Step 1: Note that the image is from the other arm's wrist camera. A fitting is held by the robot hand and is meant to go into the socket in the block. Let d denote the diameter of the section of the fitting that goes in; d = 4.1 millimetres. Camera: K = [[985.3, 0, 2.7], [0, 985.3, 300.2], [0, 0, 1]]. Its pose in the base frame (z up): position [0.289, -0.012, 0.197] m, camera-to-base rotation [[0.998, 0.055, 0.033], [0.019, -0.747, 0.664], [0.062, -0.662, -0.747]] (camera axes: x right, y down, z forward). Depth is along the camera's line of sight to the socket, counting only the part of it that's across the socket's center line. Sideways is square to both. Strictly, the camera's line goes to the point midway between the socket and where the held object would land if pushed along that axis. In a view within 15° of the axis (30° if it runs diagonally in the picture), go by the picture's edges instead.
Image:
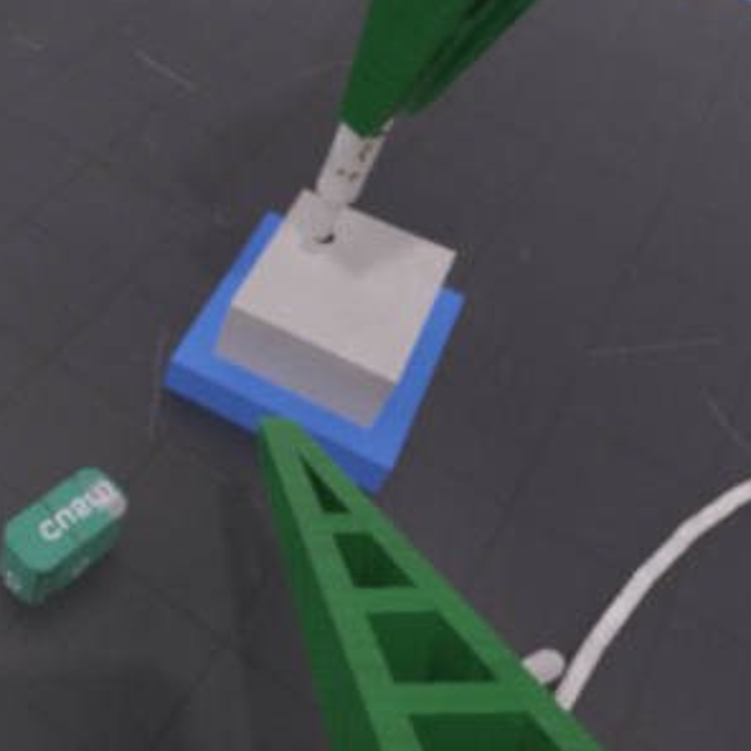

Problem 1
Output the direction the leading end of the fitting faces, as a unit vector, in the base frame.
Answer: [-0.02, 0.00, -1.00]

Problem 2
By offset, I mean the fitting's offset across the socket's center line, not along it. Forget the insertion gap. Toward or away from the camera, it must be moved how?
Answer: Away from the camera

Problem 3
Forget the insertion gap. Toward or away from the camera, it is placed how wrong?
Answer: Too much toward the camera

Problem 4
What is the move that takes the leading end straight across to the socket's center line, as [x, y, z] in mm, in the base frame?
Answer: [4.4, 6.7, 0.0]

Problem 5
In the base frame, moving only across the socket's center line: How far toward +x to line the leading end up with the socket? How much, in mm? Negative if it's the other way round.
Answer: 4

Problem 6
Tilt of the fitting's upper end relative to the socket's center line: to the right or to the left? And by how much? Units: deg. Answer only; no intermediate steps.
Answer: Right, 1°

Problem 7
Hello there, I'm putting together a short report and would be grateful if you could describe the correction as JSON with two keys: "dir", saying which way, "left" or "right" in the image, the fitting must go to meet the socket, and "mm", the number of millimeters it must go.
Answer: {"dir": "right", "mm": 1}

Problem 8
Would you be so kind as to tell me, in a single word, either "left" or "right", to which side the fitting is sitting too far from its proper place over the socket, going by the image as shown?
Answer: left

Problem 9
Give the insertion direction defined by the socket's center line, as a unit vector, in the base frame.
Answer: [0.00, 0.00, -1.00]

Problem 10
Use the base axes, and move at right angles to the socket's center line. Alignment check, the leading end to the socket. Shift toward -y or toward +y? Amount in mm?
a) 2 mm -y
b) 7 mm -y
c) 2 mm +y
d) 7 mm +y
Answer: d

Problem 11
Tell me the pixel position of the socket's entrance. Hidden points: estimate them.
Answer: (322, 235)

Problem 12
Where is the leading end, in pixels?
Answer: (317, 234)

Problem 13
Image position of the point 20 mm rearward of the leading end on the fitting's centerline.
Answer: (353, 151)

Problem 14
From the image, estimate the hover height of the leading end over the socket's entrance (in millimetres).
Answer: 6 mm

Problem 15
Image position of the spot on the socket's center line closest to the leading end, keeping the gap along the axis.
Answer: (333, 211)

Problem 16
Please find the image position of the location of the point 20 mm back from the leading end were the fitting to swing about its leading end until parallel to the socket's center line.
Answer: (352, 151)

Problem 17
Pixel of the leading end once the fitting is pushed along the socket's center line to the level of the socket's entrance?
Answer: (307, 258)
